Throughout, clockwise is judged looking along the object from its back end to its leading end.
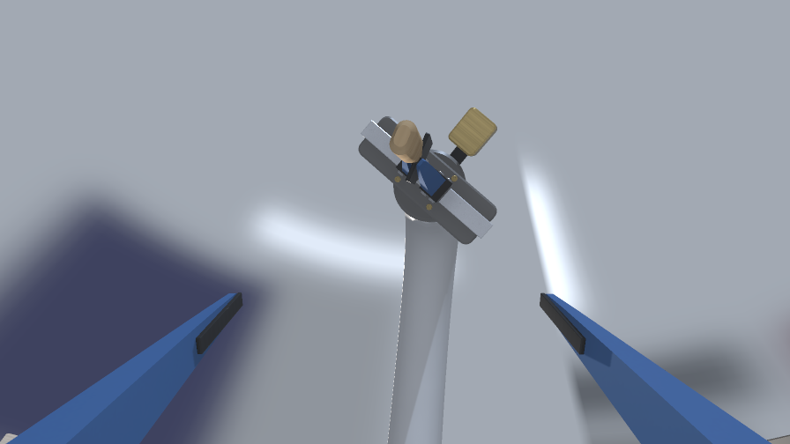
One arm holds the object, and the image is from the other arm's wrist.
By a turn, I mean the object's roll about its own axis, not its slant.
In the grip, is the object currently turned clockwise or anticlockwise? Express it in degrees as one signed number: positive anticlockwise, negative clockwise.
-17

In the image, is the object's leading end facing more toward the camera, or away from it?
Toward

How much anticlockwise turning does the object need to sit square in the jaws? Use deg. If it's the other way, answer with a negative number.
+17
